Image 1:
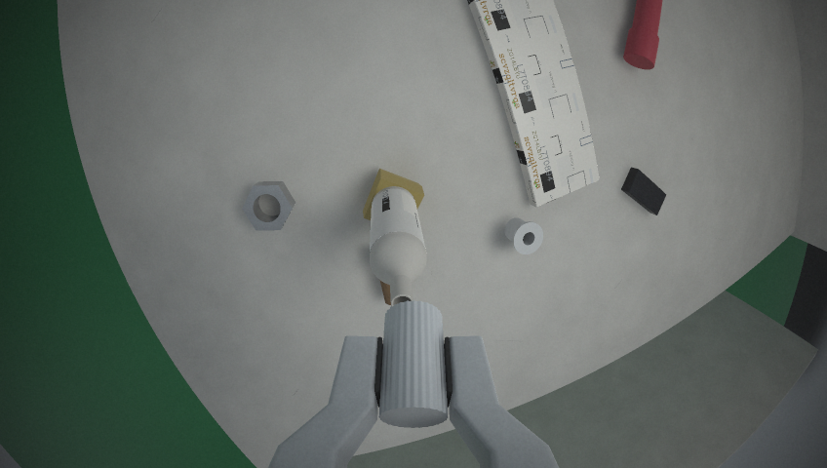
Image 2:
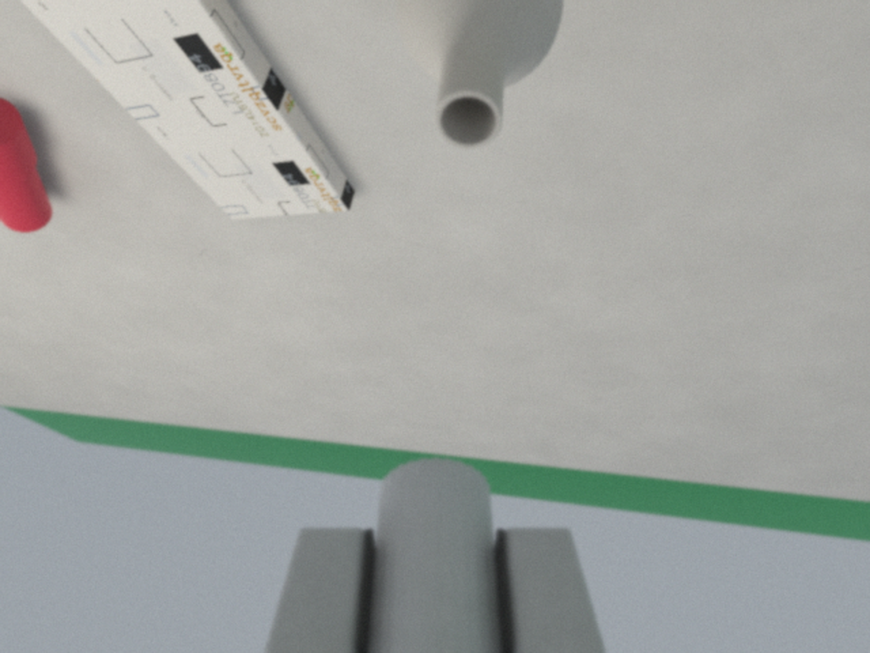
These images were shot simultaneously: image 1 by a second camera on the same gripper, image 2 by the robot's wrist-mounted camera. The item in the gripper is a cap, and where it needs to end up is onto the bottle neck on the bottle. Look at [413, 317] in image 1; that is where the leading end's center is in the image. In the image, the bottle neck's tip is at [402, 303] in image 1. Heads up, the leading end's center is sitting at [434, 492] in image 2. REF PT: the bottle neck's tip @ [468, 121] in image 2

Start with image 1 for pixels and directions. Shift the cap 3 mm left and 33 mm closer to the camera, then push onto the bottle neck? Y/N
No. That move goes the wrong way. Swing the cap's rear end 6° right and 10° closer to the camera, pivoting on its leading end. Move the cap 3 mm left and 33 mm farther from the camera. Then slide it straight on.

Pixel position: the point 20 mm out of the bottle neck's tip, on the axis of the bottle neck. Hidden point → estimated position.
[405, 336]

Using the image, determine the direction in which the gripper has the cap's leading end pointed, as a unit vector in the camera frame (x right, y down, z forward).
[0.00, -0.66, 0.75]

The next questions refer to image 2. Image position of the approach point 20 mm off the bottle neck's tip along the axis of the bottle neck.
[459, 212]

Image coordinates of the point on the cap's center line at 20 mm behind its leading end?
[434, 628]

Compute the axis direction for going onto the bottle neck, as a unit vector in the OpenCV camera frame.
[0.09, -0.78, 0.62]

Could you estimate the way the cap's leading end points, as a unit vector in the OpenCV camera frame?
[0.00, -0.66, 0.75]

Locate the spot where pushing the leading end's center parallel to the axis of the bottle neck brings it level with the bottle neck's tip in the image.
[455, 275]

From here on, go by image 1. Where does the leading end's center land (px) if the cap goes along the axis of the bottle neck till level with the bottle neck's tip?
[403, 238]

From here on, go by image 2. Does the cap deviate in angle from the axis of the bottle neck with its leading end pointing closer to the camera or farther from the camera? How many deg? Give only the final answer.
Farther, 11°

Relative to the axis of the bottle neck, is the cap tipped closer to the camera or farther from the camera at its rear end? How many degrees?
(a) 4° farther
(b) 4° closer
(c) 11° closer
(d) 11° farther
c
